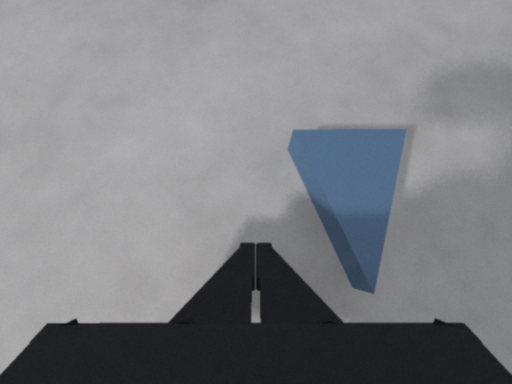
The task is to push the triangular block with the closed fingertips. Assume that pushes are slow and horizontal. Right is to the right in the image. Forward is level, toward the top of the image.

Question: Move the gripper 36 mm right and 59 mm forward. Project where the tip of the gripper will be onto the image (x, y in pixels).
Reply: [318, 142]

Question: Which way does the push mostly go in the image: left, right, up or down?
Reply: up

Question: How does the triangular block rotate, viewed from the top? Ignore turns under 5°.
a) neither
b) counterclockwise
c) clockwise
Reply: c
